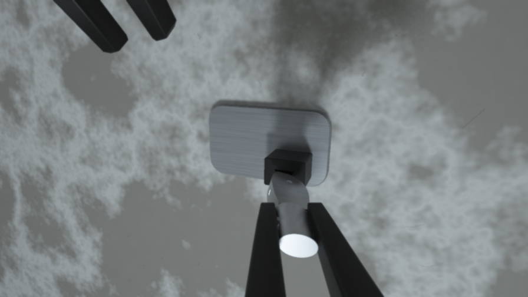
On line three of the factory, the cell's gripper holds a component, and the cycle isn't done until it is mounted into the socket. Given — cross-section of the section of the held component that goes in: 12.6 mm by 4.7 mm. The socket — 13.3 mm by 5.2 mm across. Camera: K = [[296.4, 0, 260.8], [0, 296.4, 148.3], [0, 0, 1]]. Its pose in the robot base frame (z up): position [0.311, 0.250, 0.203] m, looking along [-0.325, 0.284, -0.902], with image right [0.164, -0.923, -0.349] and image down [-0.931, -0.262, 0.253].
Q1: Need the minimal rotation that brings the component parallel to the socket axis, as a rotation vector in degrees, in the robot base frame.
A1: [-21, -2, 0]
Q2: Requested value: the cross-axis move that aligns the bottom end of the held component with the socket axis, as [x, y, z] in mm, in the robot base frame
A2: [0.1, -0.2, 0.0]
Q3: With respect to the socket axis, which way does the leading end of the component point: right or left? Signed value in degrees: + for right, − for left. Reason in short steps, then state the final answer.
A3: Leading end at (283, 174)
50 mm back along its center line: (291, 214)
If it were straight, that would be at (253, 209)
The difference has a component of 36.3 px right
At about 2.01 px/mm, that's 36.3 / 2.01 = 18.1 mm
Its back end leans asin(18.1 / 50) = 21° that way, so its leading end points left
Answer: -21
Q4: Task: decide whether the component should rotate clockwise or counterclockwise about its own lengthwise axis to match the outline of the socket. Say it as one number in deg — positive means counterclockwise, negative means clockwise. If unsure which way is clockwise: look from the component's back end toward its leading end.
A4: 15
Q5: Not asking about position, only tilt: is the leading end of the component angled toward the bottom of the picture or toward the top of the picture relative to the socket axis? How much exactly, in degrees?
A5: 1 degree up
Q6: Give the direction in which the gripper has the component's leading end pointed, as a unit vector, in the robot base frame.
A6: [-0.04, 0.36, -0.93]
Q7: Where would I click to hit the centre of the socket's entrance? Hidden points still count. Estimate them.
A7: (283, 174)
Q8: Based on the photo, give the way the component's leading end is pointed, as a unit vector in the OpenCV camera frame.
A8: [-0.01, -0.29, 0.96]
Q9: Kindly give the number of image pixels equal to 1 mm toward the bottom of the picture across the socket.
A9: 1.5
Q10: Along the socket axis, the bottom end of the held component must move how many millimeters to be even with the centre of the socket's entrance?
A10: 1.4 mm
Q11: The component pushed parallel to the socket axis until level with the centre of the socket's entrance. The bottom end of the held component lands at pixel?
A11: (283, 174)
